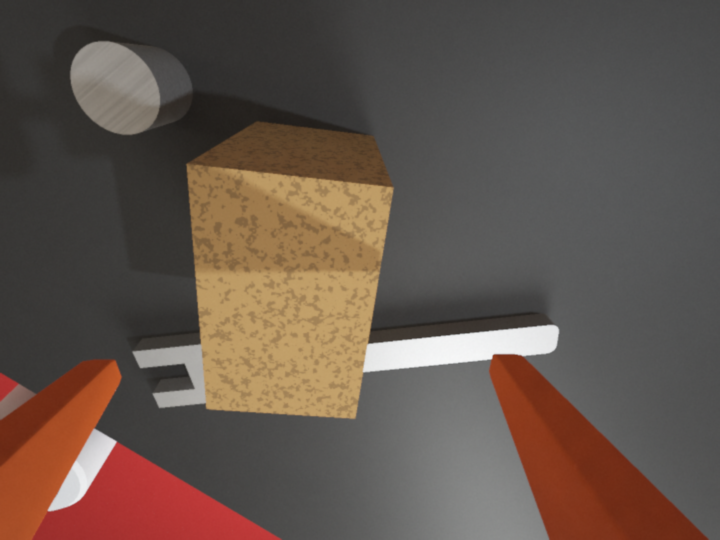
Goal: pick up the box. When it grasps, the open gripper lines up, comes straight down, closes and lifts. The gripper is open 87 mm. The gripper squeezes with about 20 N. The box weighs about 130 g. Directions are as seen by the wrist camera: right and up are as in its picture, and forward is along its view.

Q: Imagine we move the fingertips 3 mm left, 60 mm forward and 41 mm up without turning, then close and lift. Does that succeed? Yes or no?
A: Yes

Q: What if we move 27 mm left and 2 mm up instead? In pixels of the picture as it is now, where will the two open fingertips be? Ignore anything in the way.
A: [3, 361] and [379, 355]

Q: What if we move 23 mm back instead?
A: [33, 403] and [534, 394]

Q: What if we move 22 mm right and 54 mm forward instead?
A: [269, 331] and [501, 328]

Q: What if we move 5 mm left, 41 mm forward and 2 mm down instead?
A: [180, 343] and [436, 340]

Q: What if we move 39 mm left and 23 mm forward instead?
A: [35, 348] and [334, 344]

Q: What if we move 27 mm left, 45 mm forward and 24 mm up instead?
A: [121, 266] and [371, 264]

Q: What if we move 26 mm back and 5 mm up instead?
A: [18, 376] and [542, 368]
